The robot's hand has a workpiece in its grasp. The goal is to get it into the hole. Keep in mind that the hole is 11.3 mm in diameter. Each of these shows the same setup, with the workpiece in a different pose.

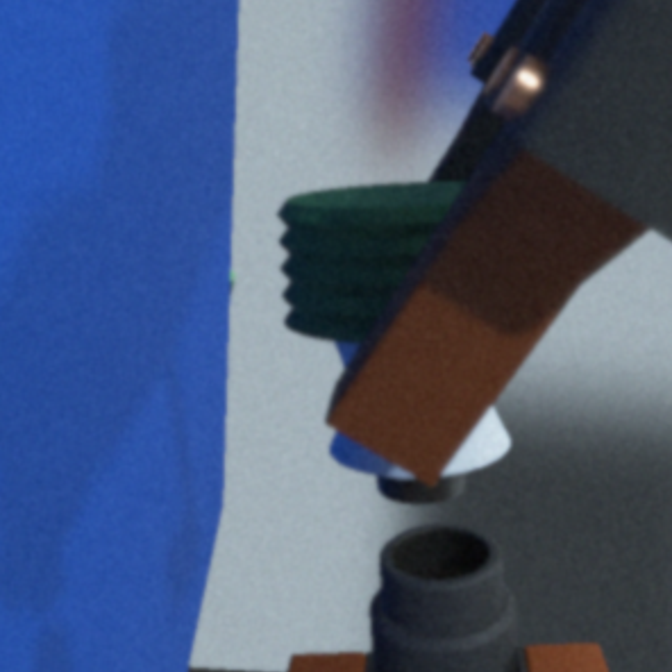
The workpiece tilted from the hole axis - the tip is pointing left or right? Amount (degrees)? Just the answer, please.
0°
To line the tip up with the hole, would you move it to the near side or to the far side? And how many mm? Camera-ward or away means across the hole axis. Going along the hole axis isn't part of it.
Far side, 0.9 mm
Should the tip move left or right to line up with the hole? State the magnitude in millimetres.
Right, 1.8 mm
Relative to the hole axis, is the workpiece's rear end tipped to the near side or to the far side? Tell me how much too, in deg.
Far side, 5°
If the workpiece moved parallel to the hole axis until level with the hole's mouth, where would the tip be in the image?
(424, 557)
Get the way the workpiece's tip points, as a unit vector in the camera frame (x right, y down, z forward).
[0.05, 0.98, 0.18]

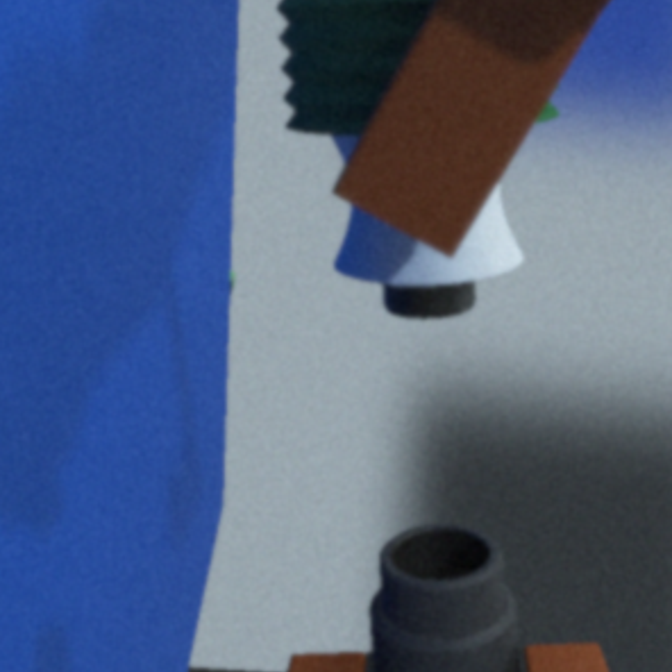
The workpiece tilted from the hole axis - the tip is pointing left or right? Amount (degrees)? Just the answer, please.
0°
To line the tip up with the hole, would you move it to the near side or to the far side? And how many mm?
0.0 mm
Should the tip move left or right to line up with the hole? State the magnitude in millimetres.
0.0 mm
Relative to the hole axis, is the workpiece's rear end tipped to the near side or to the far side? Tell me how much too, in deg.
0°
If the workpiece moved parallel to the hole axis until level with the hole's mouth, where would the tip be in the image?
(440, 552)
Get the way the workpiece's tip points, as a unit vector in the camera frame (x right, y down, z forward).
[0.05, 0.97, 0.26]

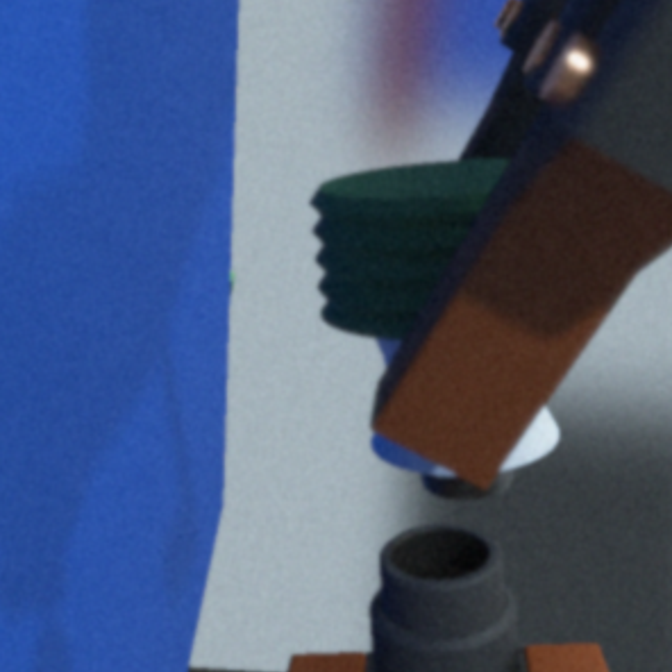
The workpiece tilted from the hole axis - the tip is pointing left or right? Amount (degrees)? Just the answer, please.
Right, 2°
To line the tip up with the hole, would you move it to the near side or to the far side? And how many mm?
Far side, 4.3 mm
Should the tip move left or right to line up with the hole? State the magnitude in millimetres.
Left, 3.3 mm
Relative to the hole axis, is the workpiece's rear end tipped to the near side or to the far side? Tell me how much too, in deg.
Far side, 2°
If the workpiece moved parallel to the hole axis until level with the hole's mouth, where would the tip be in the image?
(470, 571)
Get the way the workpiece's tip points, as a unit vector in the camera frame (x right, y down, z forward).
[0.08, 0.97, 0.23]

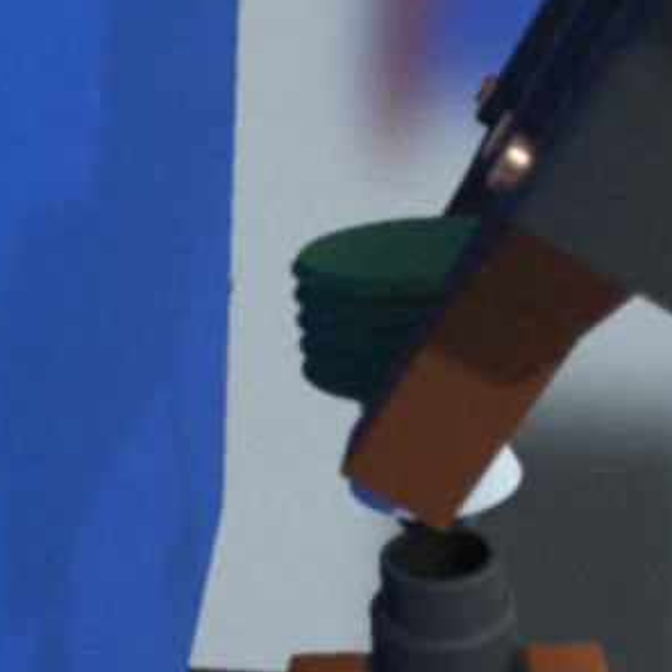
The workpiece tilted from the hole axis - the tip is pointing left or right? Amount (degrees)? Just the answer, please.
Right, 2°
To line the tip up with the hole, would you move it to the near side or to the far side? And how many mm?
Near side, 3.9 mm
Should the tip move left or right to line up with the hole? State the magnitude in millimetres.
Right, 0.2 mm
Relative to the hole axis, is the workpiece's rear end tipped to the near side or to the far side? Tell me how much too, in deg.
Near side, 1°
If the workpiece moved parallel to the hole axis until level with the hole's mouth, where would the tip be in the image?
(438, 535)
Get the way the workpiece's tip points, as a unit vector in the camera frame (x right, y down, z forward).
[0.07, 0.96, 0.28]

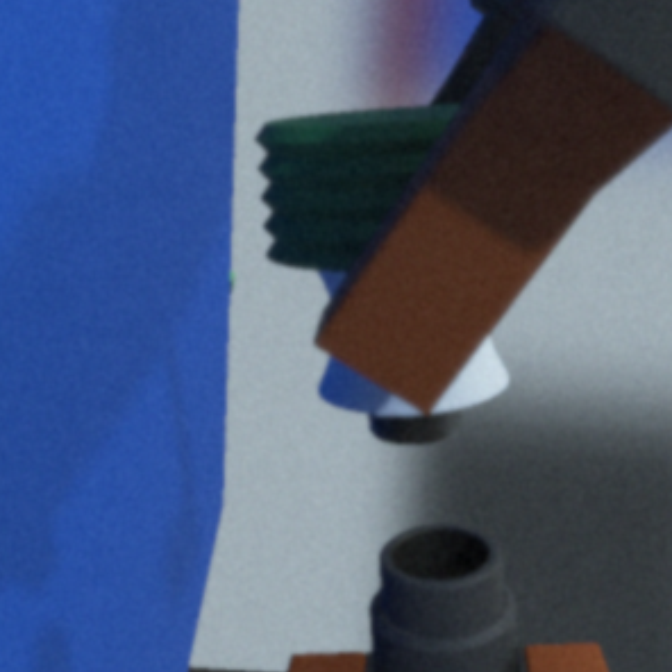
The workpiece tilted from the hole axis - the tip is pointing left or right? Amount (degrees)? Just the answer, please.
Right, 1°
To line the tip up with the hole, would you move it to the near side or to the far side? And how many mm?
Far side, 4.7 mm
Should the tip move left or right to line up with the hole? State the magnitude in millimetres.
Right, 2.0 mm
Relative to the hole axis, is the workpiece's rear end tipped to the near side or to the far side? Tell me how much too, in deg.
Far side, 3°
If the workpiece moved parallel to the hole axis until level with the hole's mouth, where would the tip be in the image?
(423, 575)
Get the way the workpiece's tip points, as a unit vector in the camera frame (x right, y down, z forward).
[0.07, 0.98, 0.21]

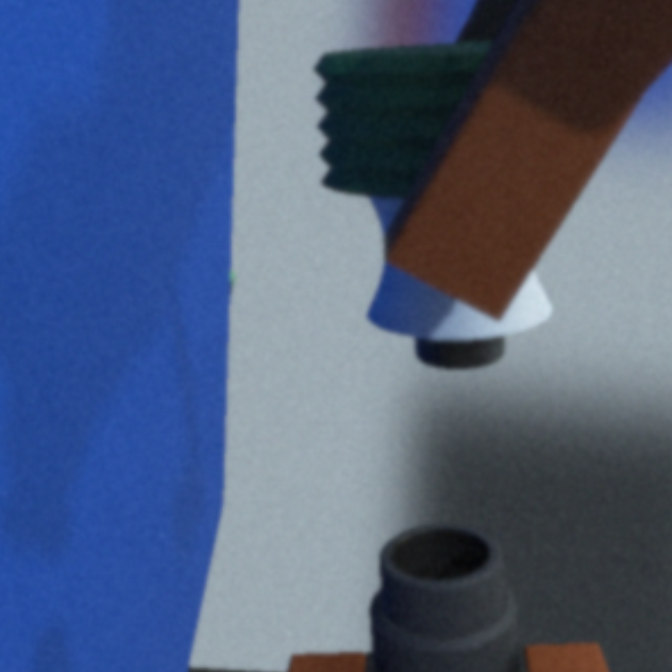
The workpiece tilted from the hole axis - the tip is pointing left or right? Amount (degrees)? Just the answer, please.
0°
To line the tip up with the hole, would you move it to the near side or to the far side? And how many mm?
Near side, 1.2 mm
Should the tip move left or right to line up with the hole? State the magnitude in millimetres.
Left, 3.1 mm
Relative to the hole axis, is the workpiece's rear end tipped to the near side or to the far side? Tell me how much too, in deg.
0°
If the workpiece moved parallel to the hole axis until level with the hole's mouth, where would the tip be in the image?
(466, 546)
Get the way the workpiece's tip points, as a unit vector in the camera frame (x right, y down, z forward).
[0.05, 0.97, 0.26]

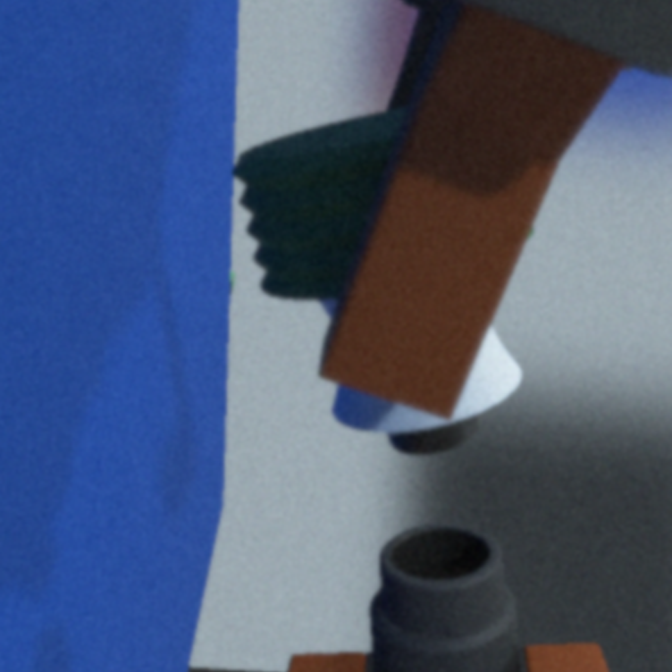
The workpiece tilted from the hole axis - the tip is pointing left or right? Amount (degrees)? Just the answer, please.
Right, 9°
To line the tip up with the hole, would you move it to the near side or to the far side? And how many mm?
Far side, 5.3 mm
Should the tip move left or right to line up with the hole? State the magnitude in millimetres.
Left, 0.1 mm
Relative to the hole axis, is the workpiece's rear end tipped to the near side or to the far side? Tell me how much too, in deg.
0°
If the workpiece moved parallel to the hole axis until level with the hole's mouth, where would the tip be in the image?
(441, 577)
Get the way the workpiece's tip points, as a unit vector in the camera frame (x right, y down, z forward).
[0.20, 0.95, 0.25]

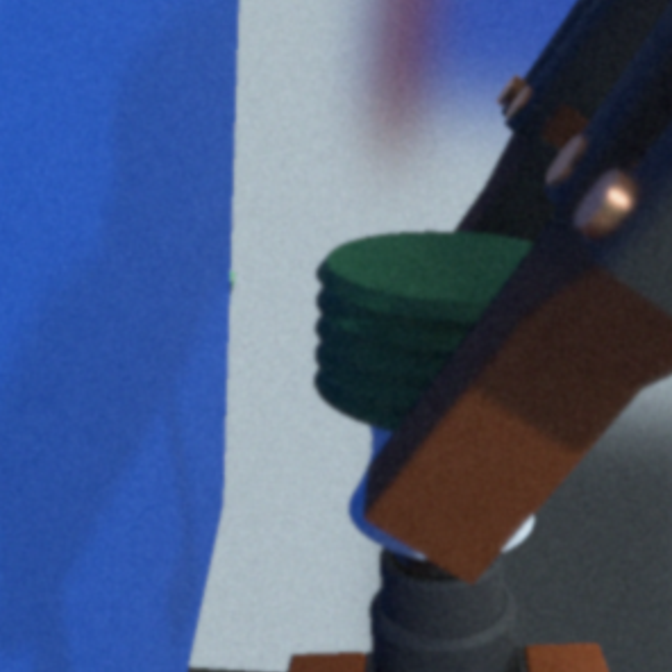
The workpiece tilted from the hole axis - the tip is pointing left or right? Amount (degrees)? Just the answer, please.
Left, 5°
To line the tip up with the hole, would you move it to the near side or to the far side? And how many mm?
Far side, 4.5 mm
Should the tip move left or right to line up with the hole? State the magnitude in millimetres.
Right, 0.2 mm
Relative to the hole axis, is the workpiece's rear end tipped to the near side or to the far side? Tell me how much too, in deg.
Near side, 1°
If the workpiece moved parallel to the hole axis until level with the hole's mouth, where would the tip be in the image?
(439, 573)
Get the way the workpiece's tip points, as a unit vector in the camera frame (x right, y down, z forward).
[-0.04, 0.96, 0.28]
